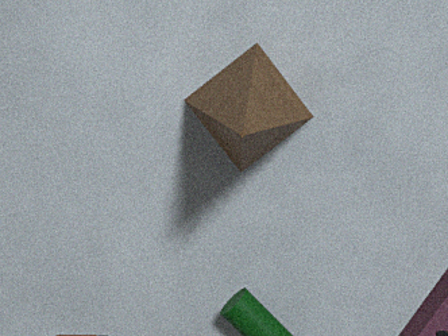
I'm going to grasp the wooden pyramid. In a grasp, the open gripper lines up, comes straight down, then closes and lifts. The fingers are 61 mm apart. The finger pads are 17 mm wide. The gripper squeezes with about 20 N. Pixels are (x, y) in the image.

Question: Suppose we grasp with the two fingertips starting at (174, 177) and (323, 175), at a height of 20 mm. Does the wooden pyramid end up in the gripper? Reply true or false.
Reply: false
